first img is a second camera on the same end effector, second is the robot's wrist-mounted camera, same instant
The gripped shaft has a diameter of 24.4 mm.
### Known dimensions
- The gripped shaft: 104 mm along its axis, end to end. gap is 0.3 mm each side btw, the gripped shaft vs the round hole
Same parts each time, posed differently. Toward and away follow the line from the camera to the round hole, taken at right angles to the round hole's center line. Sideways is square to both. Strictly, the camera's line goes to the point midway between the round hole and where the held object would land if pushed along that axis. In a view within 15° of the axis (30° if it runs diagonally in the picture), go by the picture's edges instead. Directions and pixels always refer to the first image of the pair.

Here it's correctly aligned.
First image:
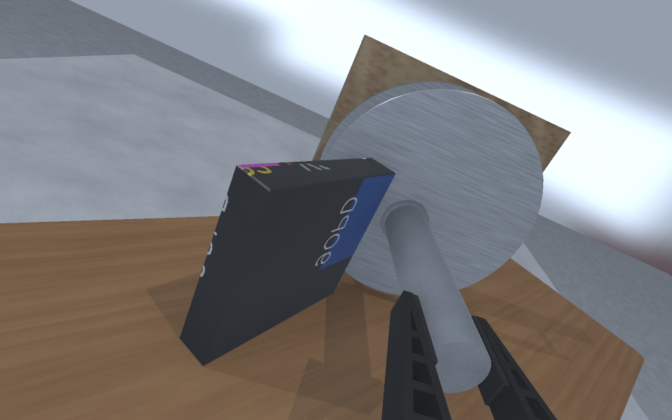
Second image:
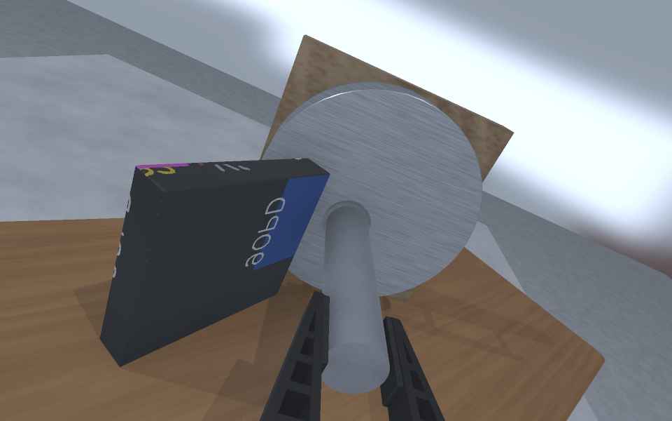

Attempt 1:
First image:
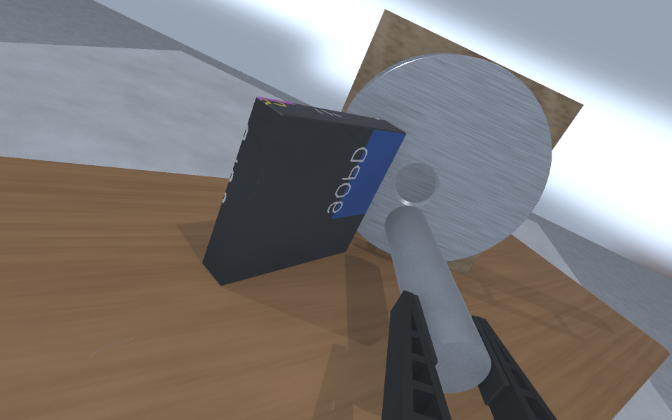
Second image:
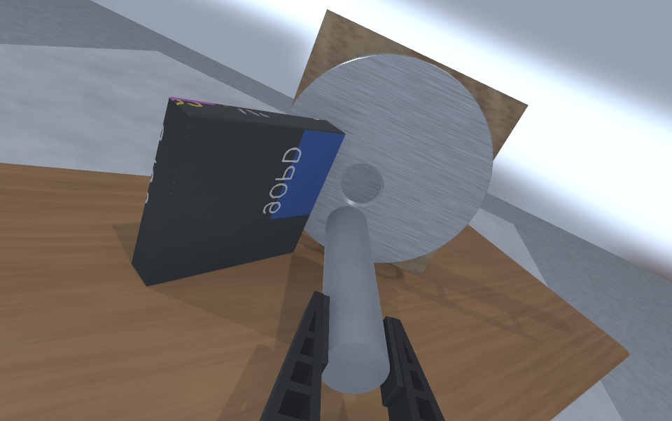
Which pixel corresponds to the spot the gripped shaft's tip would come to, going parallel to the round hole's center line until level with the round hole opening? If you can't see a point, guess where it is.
[402, 207]

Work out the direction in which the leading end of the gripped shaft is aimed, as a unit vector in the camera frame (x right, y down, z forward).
[0.00, -0.44, 0.90]
